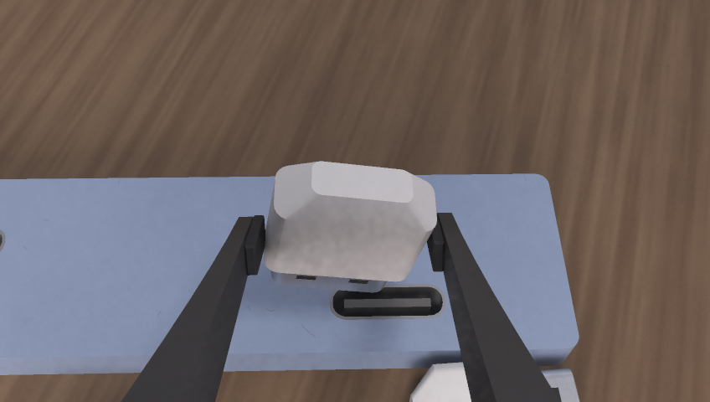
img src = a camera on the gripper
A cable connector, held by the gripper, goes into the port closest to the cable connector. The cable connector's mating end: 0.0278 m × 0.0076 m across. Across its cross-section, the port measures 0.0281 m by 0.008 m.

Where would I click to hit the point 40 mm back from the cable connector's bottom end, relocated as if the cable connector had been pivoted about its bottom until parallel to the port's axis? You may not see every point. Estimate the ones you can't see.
(325, 182)
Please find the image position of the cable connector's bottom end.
(328, 275)
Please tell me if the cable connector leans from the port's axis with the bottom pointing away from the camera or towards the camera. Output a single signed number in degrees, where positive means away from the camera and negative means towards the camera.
-1
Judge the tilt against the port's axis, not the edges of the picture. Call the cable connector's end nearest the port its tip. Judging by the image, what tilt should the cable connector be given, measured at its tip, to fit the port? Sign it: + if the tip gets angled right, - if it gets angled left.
10°
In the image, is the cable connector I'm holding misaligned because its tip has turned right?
No
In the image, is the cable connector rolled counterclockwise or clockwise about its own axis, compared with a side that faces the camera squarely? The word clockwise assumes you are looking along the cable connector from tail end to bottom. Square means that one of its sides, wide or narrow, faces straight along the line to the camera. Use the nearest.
counterclockwise
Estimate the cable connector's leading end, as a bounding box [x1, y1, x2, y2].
[271, 258, 385, 292]
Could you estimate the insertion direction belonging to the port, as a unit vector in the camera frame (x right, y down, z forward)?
[-0.01, 0.53, 0.85]
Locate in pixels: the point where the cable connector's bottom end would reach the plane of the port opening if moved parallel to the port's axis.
(329, 299)
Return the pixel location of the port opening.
(387, 301)
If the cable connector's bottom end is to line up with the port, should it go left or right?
right
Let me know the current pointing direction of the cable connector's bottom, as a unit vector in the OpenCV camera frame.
[-0.19, 0.53, 0.82]
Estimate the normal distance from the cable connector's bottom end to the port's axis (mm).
14.8 mm
